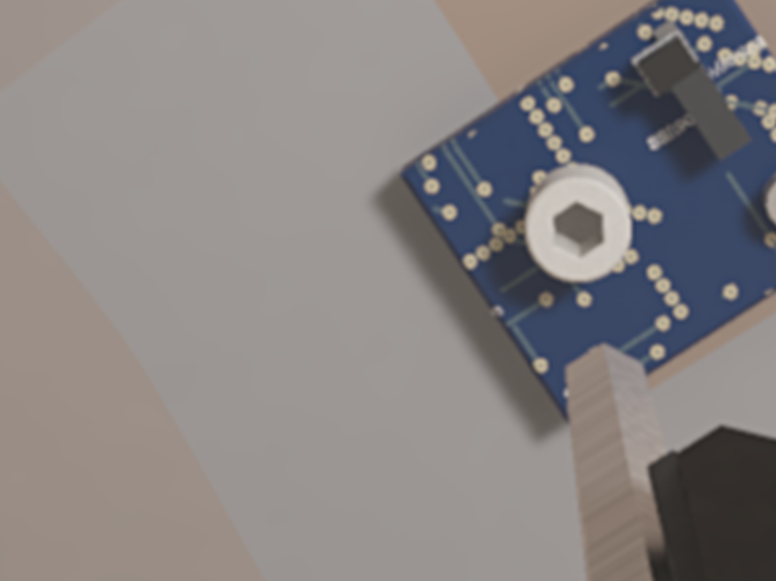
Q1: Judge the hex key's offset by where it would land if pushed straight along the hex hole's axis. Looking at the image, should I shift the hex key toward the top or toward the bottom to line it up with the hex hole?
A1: Shift it toward the bottom of the image.

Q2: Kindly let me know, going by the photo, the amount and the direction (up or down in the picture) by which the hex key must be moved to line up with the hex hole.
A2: Down, 9 mm

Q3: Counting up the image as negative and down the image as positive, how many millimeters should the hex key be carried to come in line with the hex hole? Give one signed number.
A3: +9 mm

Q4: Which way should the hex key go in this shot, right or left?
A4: It should go left.

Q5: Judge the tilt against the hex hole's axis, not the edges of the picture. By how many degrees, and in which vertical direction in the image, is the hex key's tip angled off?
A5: 3° down

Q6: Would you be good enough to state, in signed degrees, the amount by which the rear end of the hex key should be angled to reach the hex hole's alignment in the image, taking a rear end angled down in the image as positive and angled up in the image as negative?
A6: +3°

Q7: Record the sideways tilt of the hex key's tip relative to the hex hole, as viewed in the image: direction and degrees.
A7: Left, 2°

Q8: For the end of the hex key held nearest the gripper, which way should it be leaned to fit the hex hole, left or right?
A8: left

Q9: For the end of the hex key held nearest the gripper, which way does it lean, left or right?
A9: right
